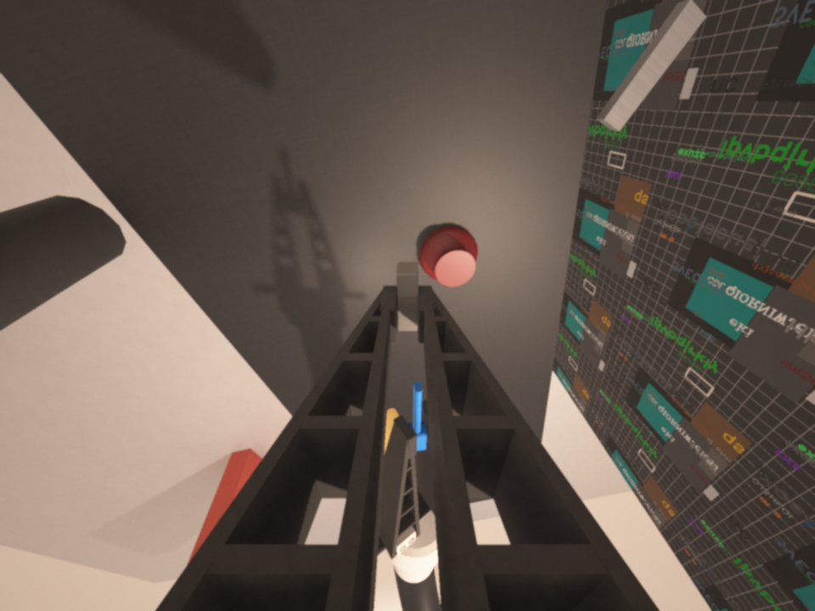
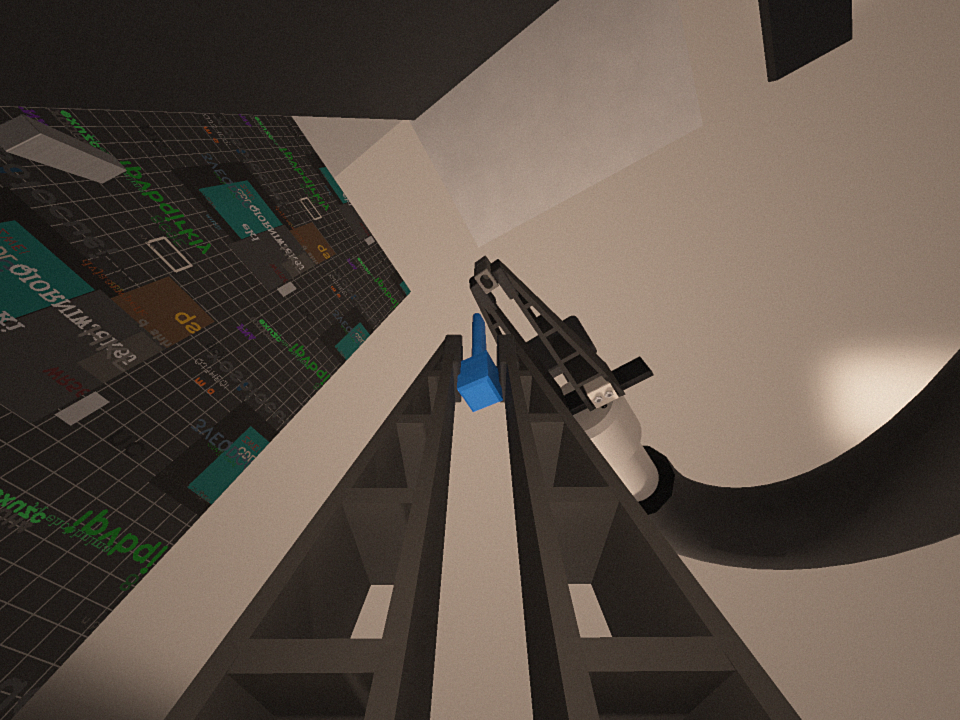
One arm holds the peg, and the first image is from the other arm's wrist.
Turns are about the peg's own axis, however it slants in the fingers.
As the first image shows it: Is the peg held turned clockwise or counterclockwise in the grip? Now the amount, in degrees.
Clockwise, 27°
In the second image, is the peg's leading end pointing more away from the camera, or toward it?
Away
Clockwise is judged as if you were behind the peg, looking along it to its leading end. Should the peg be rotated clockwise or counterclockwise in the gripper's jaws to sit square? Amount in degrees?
Clockwise, 27°
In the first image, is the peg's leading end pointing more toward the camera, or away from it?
Toward
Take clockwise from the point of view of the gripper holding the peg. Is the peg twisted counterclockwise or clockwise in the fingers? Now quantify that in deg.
Counterclockwise, 27°
